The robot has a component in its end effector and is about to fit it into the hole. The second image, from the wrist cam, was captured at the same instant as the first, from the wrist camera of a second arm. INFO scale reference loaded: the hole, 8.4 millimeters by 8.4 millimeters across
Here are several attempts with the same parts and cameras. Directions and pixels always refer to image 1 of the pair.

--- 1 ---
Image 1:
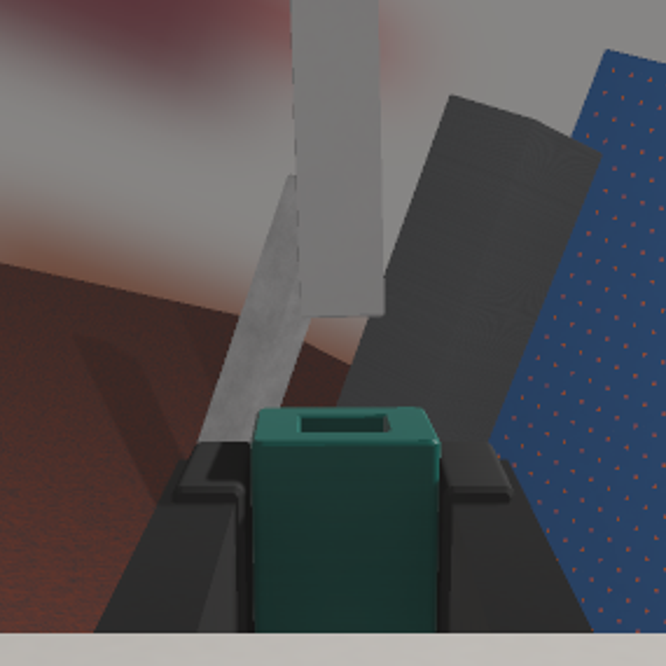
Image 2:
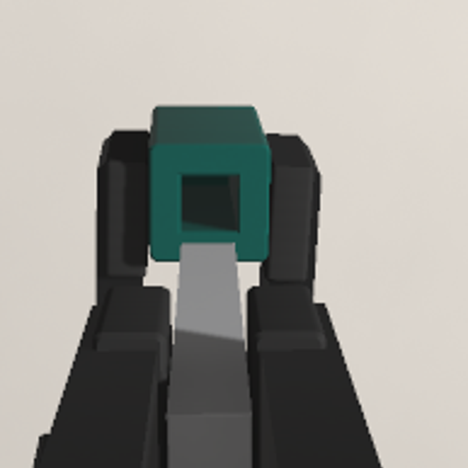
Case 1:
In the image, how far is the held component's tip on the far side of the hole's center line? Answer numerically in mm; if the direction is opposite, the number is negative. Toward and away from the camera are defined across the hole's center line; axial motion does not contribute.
-6

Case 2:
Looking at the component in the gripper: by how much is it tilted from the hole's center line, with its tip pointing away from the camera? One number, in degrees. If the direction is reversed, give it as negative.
-3

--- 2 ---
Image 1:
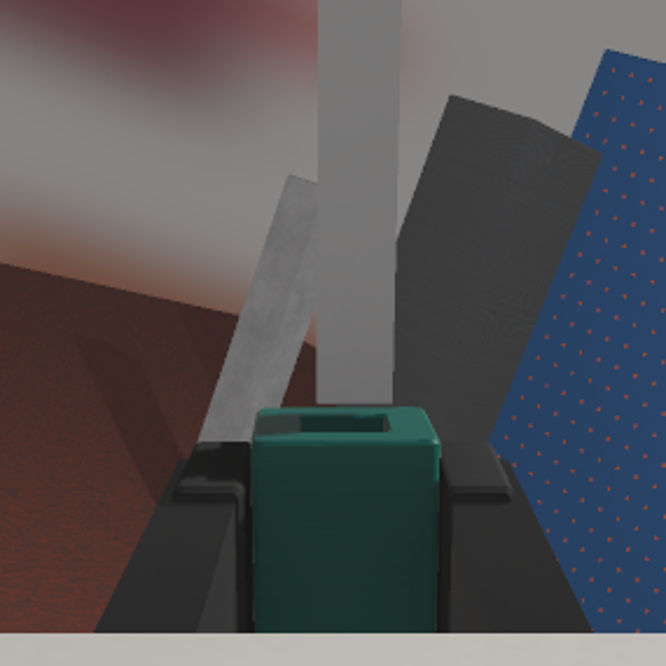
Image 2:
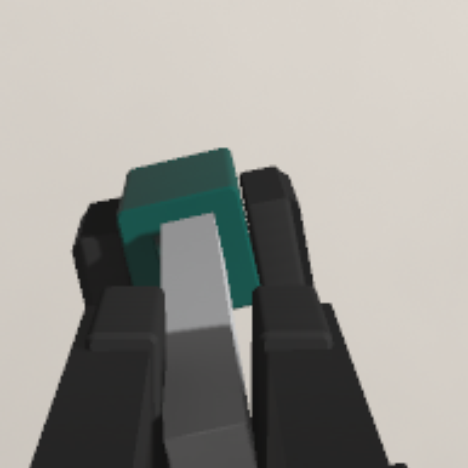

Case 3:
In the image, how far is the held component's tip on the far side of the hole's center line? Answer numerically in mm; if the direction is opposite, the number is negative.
+3

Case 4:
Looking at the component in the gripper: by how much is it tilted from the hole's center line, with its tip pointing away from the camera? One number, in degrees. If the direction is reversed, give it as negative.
+3

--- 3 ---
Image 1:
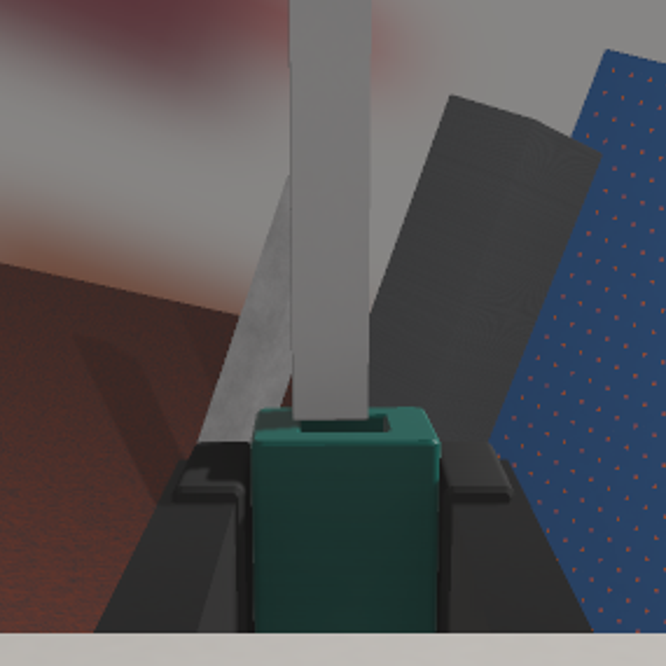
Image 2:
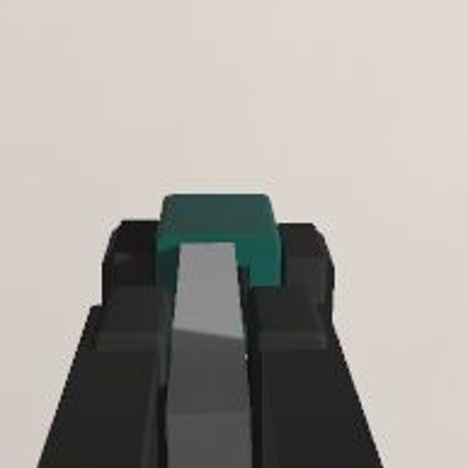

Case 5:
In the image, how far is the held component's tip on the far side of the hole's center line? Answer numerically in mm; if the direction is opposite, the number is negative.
+4

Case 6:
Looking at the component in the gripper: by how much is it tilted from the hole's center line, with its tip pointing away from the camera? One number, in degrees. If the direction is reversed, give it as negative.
0

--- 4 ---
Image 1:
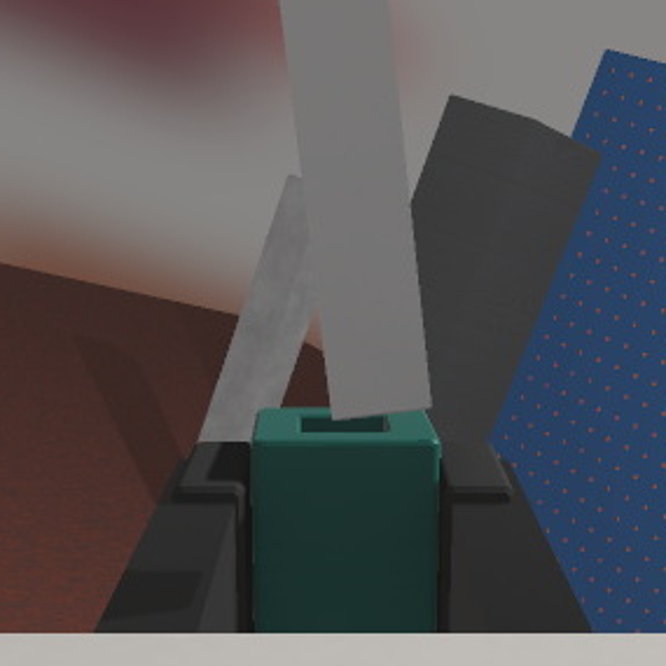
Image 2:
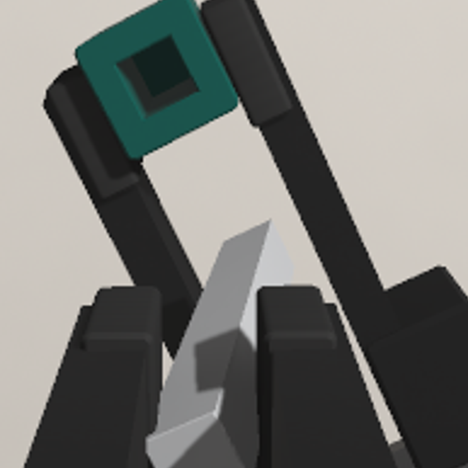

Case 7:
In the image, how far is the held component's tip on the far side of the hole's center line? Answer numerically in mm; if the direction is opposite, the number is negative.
-27

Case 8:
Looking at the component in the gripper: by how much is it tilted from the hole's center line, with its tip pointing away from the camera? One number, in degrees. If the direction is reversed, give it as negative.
0

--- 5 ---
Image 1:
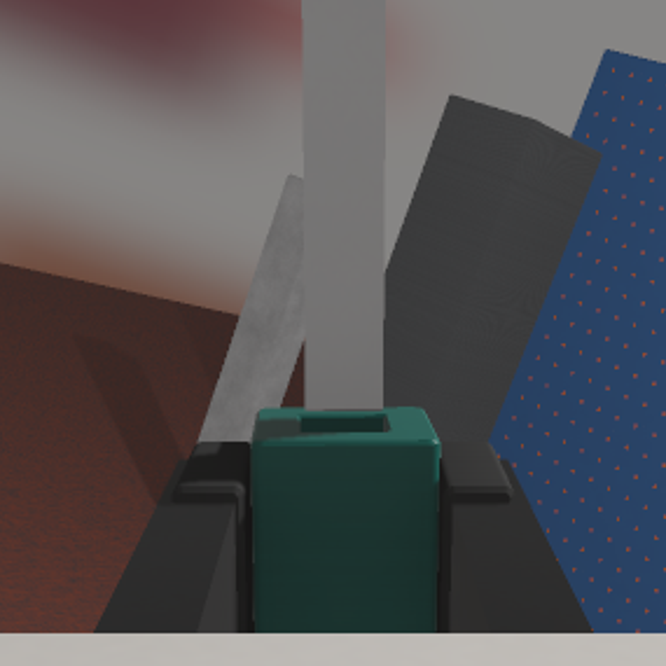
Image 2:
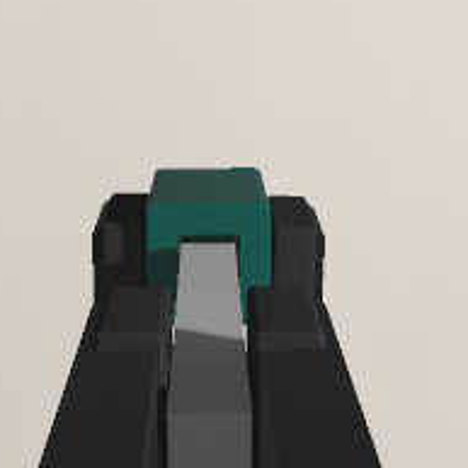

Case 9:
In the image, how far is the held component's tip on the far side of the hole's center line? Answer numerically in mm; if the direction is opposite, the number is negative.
0

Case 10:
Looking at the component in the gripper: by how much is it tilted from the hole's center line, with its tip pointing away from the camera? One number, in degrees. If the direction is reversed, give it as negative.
0

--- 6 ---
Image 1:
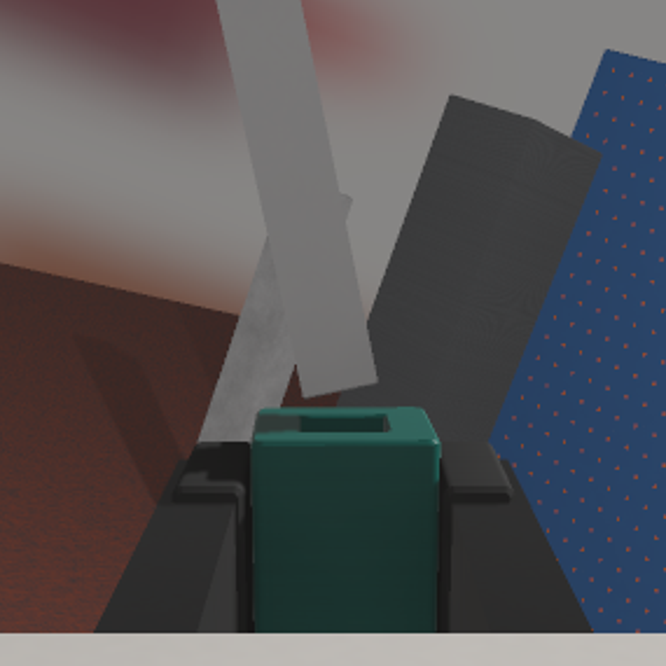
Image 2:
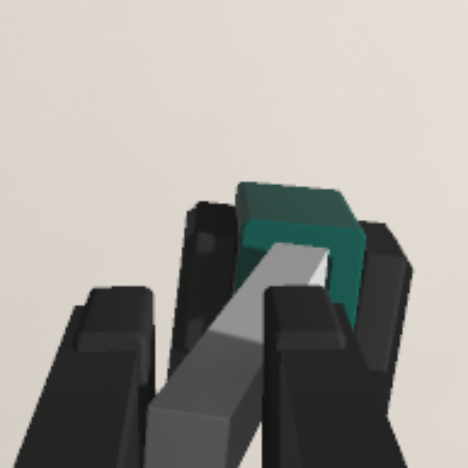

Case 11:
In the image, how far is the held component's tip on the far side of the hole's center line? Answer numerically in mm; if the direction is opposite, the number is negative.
+3

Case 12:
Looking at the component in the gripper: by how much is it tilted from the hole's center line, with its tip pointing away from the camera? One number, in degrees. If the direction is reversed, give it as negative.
+1
